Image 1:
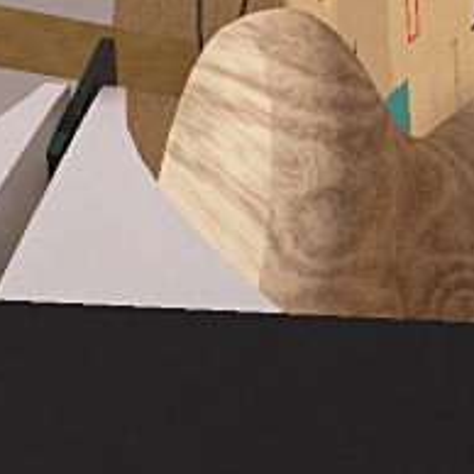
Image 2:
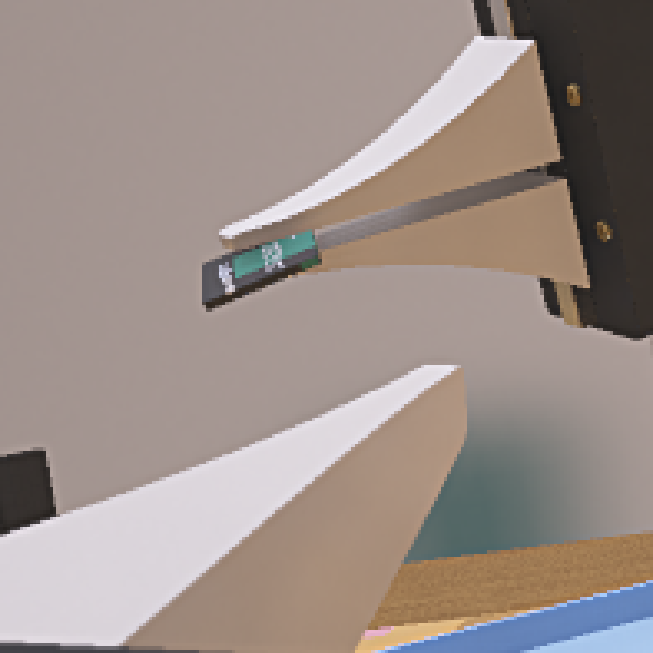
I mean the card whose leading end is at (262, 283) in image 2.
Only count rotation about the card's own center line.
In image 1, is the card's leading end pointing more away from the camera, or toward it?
away
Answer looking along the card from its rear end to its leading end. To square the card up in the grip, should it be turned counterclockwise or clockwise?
counterclockwise
